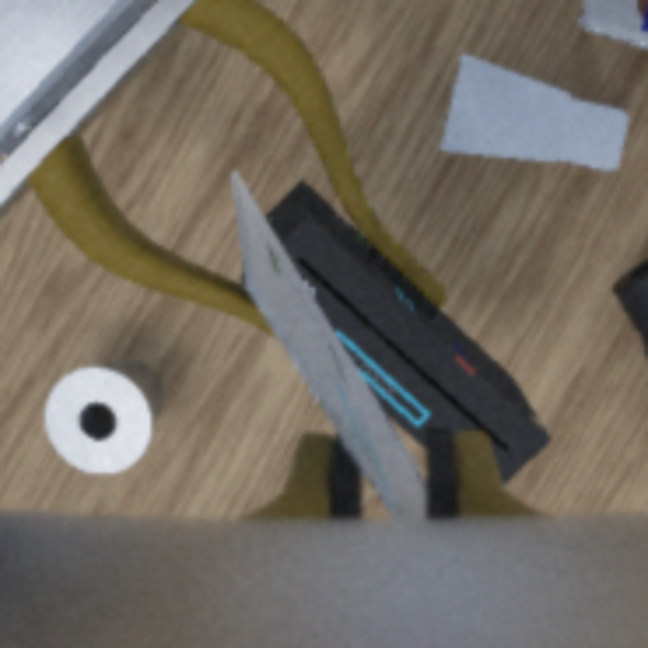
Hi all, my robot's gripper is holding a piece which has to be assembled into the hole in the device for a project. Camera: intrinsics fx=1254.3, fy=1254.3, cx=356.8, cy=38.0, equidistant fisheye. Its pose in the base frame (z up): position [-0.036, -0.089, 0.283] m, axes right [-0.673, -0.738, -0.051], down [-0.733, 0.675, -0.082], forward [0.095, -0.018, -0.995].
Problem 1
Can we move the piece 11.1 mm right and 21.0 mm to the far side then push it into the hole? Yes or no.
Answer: No. Tilt the piece's tail end 3 degrees left and 3 degrees to the far side, pivoting on its tip. Turn it 15 degrees counterclockwise, as seen from its tail end. Then make that move, and guide it straight in.
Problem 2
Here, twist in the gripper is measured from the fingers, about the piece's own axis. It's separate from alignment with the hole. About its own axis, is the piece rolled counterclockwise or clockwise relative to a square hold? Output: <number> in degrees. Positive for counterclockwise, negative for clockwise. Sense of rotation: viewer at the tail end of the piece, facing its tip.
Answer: 30
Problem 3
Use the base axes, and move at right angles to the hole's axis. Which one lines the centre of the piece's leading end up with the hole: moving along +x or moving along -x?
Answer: -x
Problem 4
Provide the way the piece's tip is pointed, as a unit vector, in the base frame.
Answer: [0.17, 0.07, -0.98]
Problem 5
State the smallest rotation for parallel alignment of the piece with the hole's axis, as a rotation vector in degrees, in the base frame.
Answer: [-4, -1, -1]
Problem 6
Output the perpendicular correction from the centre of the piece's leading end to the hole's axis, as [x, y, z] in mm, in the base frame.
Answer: [-23.4, -0.2, -4.4]
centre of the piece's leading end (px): [326, 324]
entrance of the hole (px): [406, 358]
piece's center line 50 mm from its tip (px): [367, 424]
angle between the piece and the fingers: 8 degrees
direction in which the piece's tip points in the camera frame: [-0.11, 0.00, 0.99]
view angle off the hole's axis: 19 degrees
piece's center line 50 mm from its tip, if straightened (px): [347, 448]
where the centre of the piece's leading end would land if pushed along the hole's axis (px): [316, 267]
